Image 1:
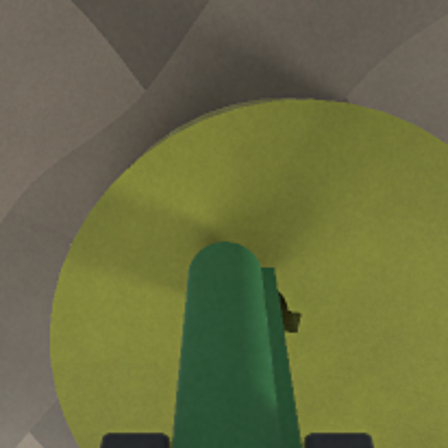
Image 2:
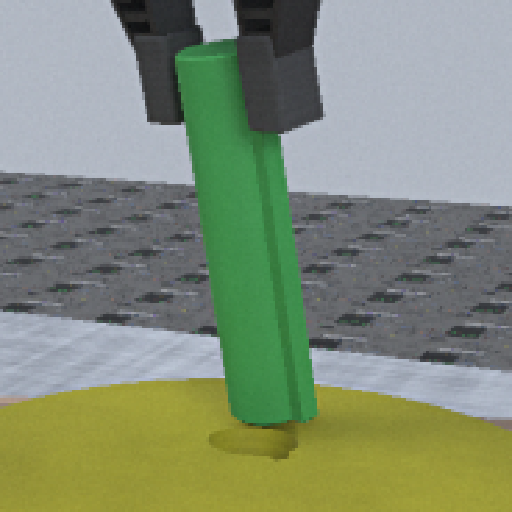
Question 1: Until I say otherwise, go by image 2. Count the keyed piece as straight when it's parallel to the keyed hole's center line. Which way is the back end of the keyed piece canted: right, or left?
It's canted left.
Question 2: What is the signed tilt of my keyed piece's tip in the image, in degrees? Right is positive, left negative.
9°
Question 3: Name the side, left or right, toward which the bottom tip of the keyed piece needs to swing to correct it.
left
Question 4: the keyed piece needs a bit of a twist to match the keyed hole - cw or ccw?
cw
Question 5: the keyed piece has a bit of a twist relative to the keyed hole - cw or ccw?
ccw
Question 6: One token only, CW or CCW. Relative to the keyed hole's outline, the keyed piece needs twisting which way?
CW
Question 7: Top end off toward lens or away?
toward
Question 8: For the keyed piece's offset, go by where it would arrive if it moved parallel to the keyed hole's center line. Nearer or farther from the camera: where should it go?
nearer
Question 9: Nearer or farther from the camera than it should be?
farther
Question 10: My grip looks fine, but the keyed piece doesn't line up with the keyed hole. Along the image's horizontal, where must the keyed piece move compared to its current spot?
To the left of it.
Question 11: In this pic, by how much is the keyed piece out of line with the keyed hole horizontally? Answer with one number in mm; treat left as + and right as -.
-4 mm
